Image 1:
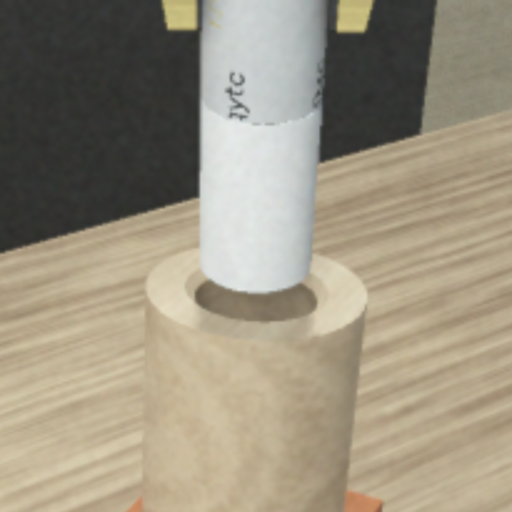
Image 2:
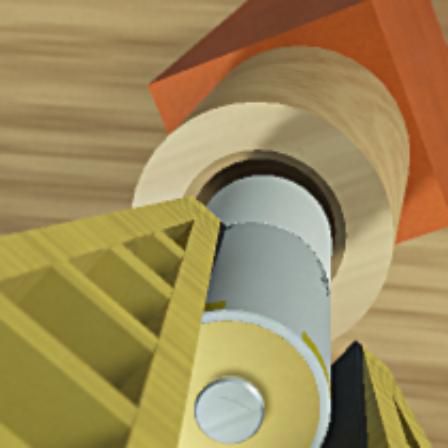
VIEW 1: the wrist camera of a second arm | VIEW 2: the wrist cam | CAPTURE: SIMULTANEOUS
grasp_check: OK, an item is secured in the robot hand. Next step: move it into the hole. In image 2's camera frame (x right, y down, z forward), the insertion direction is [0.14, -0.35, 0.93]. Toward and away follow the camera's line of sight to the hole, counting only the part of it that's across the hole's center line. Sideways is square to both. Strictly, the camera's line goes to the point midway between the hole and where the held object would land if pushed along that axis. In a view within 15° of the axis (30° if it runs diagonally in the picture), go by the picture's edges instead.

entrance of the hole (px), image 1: (256, 289)
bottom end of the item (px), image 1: (255, 264)
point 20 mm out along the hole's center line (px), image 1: (264, 172)
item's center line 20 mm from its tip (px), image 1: (259, 150)
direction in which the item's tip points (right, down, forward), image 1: [-0.02, 0.73, 0.68]
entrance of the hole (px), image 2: (260, 233)
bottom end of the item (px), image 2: (263, 241)
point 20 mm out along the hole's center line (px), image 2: (237, 279)
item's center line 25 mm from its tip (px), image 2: (253, 290)
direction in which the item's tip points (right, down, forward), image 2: [0.05, -0.29, 0.96]
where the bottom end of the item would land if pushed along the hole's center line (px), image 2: (268, 231)
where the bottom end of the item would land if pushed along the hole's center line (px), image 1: (253, 292)
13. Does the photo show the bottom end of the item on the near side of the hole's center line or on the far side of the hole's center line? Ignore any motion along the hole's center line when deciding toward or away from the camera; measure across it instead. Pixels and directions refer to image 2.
near side
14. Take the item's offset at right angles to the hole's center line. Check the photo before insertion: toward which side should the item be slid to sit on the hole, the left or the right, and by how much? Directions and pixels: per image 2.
The left, 0.9 mm
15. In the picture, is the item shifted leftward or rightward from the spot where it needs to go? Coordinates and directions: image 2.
It's shifted rightward.
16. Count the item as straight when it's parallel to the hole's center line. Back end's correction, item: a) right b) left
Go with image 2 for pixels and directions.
b
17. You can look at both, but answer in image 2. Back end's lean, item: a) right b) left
a
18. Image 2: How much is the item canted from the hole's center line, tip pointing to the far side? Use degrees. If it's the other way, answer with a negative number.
+5.9
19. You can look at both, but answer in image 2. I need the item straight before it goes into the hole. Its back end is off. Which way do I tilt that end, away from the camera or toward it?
Away from the camera.
